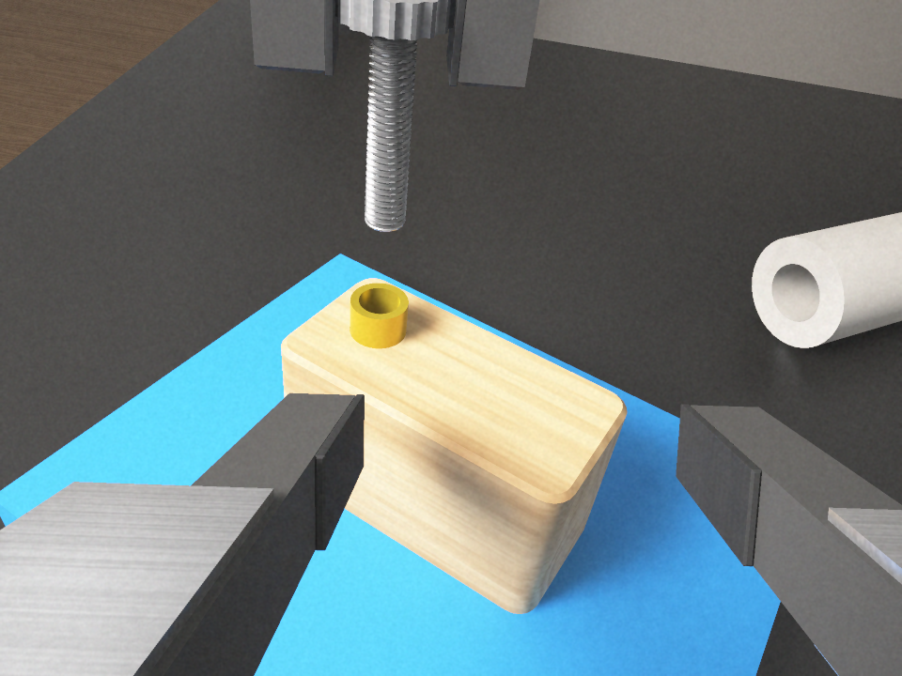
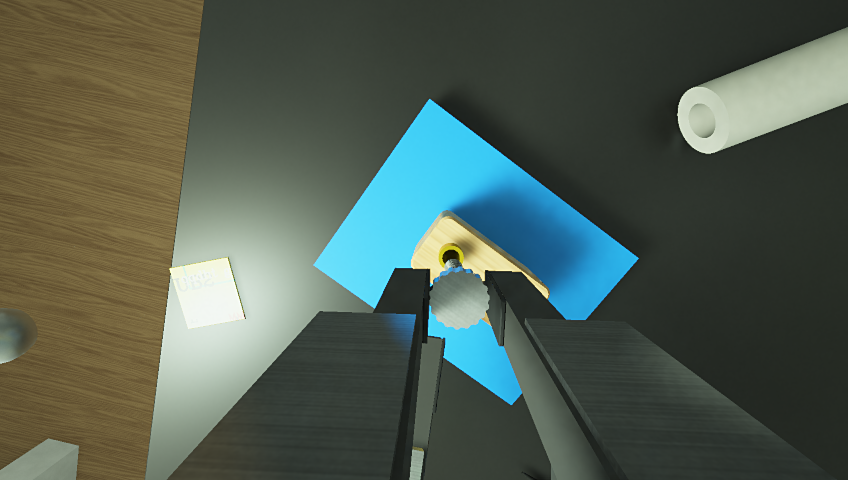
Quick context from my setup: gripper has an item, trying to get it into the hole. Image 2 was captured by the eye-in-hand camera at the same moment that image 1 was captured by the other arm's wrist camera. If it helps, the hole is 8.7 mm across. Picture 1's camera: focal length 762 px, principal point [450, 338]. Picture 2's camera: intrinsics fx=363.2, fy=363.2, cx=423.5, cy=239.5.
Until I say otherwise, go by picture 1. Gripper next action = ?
It's lined up and straight, so slide it straight in.
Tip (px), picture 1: [384, 221]
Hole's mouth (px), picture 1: [379, 300]
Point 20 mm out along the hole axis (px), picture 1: [383, 220]
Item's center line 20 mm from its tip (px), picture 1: [389, 125]
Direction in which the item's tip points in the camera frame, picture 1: [-0.10, 0.75, 0.66]
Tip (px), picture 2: [453, 267]
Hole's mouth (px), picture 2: [451, 258]
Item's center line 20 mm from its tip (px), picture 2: [455, 279]
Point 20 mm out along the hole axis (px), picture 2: [452, 267]
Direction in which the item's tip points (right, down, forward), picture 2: [0.04, -0.16, 0.99]
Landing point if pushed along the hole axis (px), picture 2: [451, 257]
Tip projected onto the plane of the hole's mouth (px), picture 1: [380, 300]
